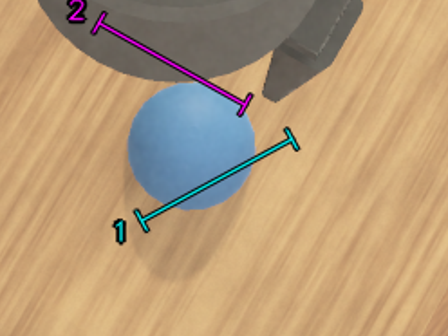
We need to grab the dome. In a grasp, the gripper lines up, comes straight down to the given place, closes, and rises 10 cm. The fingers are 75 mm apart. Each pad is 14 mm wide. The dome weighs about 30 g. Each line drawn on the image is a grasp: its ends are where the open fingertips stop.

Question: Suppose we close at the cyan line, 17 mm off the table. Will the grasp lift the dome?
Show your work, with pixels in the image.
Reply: Open fingertips: [141, 220] and [291, 139]
Way in: clear.
The fingers overlap it by 8 mm from their tips.
They meet a corner or a slope.
That's too steep for friction to hold.
Answer: No
